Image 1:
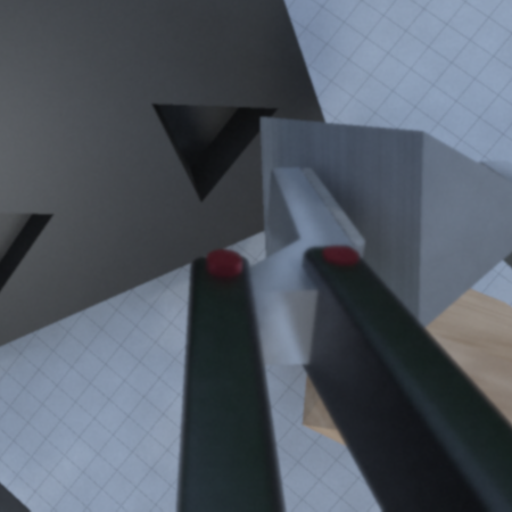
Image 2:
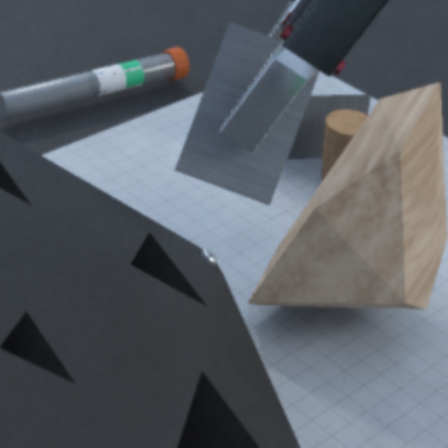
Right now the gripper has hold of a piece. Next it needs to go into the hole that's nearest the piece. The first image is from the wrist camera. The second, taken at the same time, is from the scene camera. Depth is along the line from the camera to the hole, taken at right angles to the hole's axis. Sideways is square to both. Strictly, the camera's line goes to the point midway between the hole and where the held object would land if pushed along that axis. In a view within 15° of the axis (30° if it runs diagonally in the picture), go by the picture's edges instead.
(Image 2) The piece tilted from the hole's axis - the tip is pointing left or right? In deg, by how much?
22° right
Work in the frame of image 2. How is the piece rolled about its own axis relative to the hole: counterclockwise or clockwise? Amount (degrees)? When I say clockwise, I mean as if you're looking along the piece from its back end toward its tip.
25° clockwise
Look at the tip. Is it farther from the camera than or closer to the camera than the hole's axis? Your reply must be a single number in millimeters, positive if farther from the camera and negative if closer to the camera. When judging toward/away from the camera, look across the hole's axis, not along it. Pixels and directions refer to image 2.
13.9
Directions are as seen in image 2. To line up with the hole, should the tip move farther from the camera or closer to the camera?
closer
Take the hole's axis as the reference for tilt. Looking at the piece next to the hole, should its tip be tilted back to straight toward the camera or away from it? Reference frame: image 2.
Its tip should be tilted back away from the camera.
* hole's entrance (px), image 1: (210, 140)
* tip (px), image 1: (299, 183)
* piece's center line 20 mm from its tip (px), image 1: (356, 198)
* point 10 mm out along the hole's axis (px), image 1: (218, 158)
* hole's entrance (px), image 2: (162, 267)
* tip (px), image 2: (219, 184)
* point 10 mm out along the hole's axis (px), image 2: (184, 243)
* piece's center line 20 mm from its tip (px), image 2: (242, 122)
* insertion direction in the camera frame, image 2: [-0.64, 0.74, 0.21]
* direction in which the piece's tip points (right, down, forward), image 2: [-0.35, 0.94, -0.01]
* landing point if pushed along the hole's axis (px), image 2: (163, 246)
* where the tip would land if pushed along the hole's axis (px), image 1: (268, 131)
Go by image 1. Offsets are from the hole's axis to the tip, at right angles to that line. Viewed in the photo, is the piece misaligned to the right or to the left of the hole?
Right
